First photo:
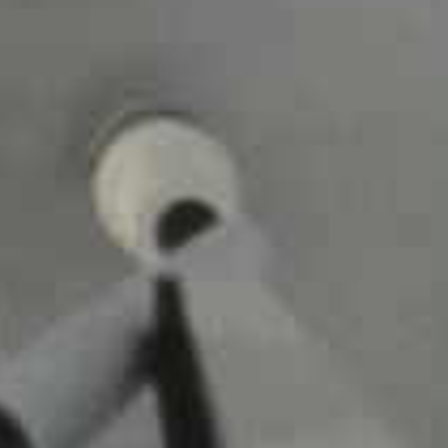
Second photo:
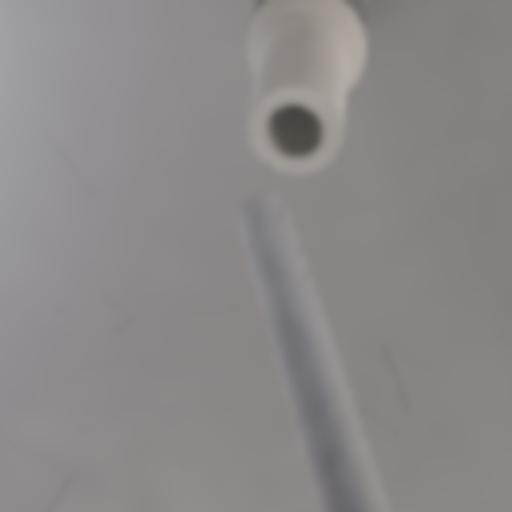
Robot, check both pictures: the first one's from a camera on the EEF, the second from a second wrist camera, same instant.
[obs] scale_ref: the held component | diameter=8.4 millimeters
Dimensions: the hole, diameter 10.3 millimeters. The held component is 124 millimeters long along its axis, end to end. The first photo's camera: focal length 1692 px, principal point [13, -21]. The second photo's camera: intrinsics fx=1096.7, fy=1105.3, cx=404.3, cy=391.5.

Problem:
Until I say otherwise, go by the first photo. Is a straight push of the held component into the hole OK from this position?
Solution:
Not yet. Swing the held component's tail end 15° right and 5° down in the image, pivoting on its tip. Shift the held component 3.6 mm left and 2.6 mm down in the image. Then push it straight in.
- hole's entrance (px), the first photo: [189, 233]
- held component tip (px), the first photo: [236, 249]
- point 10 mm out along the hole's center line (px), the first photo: [197, 247]
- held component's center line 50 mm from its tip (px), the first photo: [175, 299]
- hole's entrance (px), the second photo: [294, 131]
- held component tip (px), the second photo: [262, 216]
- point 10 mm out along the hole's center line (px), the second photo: [290, 158]
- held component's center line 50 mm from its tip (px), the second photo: [332, 441]
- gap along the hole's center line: 24.6 mm
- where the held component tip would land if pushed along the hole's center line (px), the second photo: [274, 145]
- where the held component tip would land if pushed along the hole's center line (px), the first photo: [214, 215]
